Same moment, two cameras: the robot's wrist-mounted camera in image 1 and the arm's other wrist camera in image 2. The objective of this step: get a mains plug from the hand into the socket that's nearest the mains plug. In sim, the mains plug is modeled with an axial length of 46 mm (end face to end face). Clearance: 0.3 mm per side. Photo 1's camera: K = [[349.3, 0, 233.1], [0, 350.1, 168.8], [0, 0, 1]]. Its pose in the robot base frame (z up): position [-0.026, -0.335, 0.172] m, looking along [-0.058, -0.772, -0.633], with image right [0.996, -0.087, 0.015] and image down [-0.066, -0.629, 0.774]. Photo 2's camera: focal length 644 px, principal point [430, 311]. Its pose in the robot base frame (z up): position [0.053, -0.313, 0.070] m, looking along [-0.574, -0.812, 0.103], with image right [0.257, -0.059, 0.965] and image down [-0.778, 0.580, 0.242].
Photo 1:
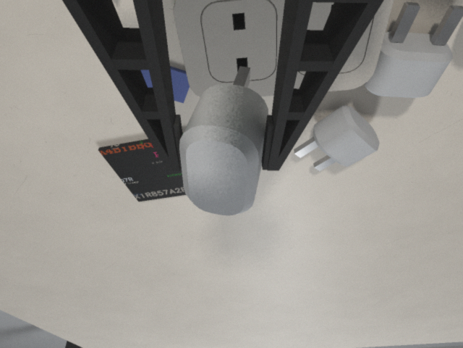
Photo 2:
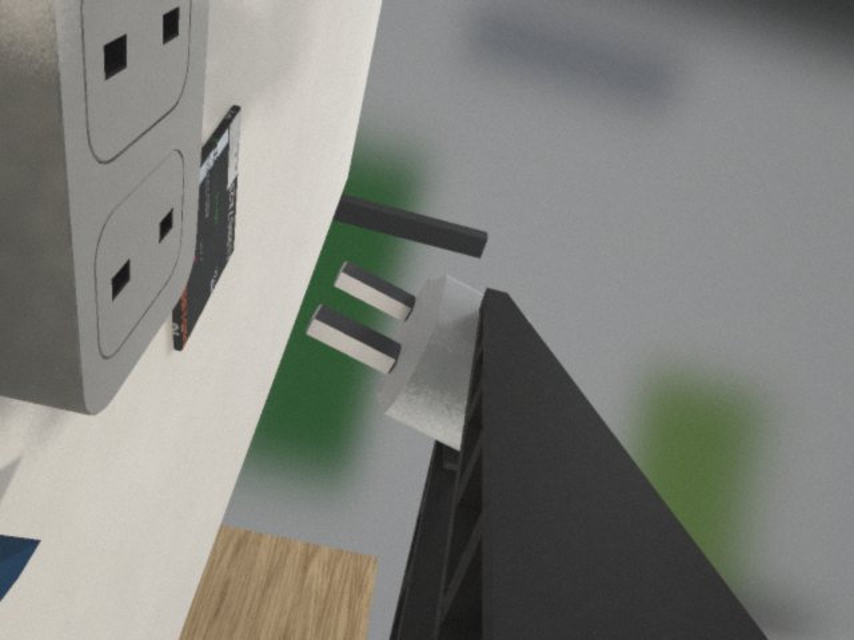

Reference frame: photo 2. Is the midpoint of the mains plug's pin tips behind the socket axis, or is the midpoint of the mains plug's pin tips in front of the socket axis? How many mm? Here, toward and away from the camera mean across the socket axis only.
behind, 0.8 mm
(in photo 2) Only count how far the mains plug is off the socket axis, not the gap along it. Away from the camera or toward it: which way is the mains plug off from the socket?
away
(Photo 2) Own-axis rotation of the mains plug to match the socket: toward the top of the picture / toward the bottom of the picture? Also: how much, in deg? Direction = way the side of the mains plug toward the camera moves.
down, 6 degrees
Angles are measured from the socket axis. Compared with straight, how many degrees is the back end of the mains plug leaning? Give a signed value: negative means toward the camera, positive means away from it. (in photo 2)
+2°
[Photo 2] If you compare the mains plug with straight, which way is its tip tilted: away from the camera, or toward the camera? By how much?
Toward the camera, 2 degrees
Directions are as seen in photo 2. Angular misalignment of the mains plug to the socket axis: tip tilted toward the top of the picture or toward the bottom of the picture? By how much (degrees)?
up, 14 degrees
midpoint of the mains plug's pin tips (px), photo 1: [243, 98]
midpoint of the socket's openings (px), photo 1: [240, 44]
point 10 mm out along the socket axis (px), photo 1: [241, 56]
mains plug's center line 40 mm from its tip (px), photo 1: [220, 168]
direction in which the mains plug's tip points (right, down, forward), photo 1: [0.20, -0.69, 0.69]
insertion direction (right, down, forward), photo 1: [-0.01, -0.77, 0.63]
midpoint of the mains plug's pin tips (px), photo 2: [326, 293]
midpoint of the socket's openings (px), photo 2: [145, 250]
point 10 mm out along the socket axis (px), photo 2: [194, 262]
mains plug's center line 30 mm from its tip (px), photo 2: [450, 357]
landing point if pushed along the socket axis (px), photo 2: [147, 248]
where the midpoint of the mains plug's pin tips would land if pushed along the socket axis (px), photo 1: [240, 46]
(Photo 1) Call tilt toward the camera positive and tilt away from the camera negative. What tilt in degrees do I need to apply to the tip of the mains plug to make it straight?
+6°
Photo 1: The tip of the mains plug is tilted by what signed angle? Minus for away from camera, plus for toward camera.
-6°
